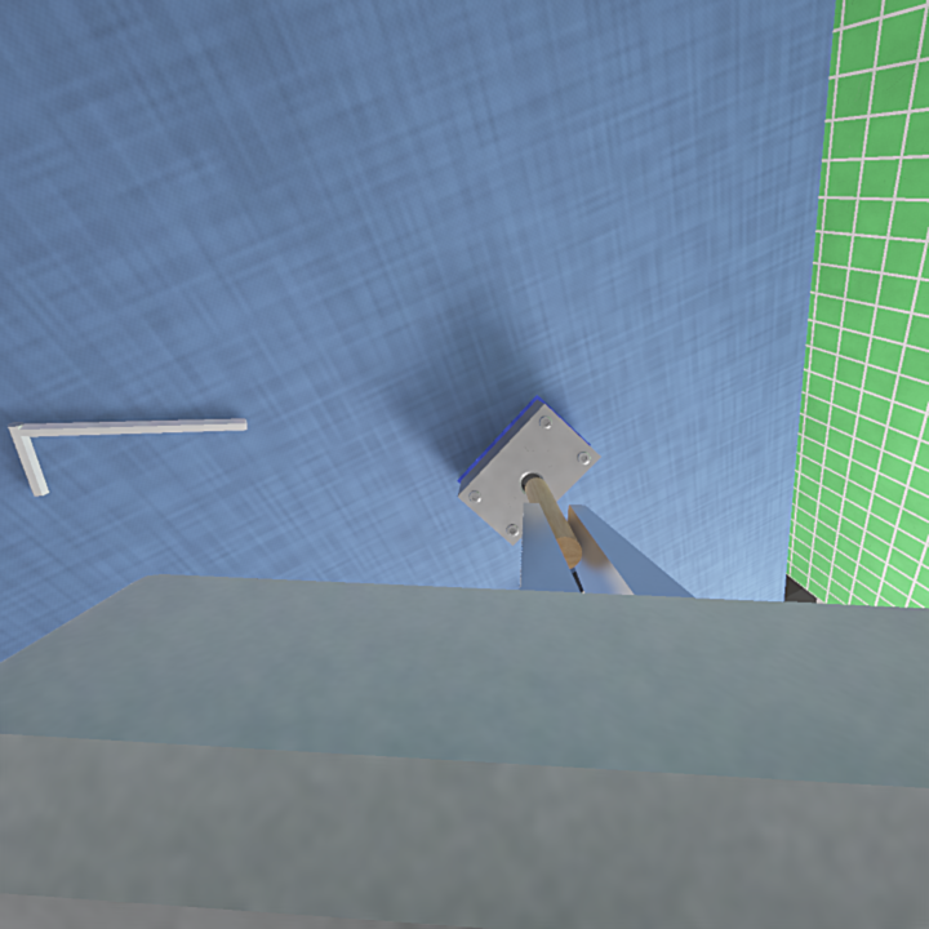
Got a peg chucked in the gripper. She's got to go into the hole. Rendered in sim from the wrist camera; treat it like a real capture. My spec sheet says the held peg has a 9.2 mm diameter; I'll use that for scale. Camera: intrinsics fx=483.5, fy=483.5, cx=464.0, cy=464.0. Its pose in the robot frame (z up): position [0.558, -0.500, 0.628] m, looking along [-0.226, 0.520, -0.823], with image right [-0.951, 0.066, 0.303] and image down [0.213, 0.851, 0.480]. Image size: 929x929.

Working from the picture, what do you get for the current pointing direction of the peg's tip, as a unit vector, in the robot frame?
[-0.30, 0.35, -0.89]
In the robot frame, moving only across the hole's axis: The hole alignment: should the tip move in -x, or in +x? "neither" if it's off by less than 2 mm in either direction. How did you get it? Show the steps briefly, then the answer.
Move right ≈ -0.1 mm, along [-0.94, 0.05, 0.34]
Move down in the image ≈ 2.5 mm, along [0.16, 0.94, 0.31]
x: -0.1 × -0.94 + 2.5 × 0.16 = 0.5 mm
So: neither
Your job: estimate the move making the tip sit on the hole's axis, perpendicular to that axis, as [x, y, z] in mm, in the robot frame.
[0.5, 2.3, 0.7]
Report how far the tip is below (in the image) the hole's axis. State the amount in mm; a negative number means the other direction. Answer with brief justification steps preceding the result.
Tip at [536, 488], hole at [531, 483]
Gap along the axis ≈ 18.7 mm
Pushed straight in, it lands at [532, 478]
Its miss has a component of 5.4 px up in the image
Scale that way ≈ 2.21 px/mm
Offset = 5.4 / 2.21 = 2.4 mm
So: -2.4
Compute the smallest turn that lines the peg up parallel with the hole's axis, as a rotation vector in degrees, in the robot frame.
[0, 0, 0]
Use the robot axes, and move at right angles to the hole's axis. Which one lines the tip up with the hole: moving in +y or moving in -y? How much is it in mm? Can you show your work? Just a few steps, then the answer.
Move right ≈ -0.1 mm, along [-0.94, 0.05, 0.34]
Move down in the image ≈ 2.5 mm, along [0.16, 0.94, 0.31]
y: -0.1 × 0.05 + 2.5 × 0.94 = 2.3 mm
So: 2.3 mm +y
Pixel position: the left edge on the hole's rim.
[521, 483]
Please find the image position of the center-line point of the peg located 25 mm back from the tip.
[543, 506]
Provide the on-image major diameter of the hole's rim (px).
21
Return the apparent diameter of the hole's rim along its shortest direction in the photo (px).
21
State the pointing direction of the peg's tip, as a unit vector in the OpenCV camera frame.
[0.04, -0.19, 0.98]
